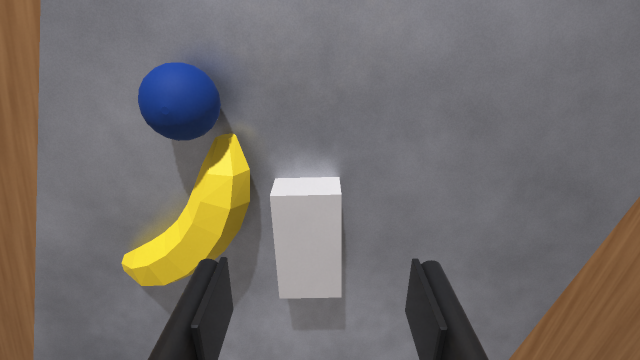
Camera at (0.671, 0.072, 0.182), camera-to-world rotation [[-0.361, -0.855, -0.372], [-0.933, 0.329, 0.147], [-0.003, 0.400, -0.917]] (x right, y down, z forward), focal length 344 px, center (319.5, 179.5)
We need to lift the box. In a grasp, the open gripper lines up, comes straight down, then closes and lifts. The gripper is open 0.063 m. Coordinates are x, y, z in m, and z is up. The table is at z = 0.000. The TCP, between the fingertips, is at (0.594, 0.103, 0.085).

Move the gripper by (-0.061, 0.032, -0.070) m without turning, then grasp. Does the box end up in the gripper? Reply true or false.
true

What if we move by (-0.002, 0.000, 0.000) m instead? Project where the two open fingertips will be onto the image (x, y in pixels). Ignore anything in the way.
(232, 287) and (409, 288)

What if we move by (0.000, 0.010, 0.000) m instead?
(205, 291) and (380, 293)
